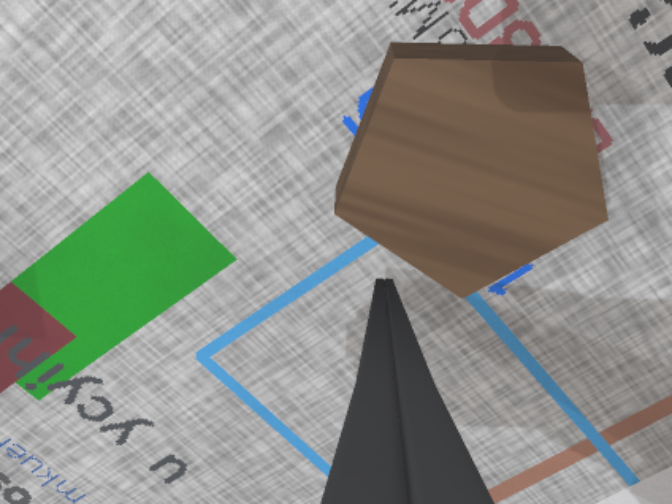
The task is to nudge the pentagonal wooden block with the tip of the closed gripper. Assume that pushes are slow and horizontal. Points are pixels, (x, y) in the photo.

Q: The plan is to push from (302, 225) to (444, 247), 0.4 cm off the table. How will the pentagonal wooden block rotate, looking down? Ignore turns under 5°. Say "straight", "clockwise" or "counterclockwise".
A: counterclockwise
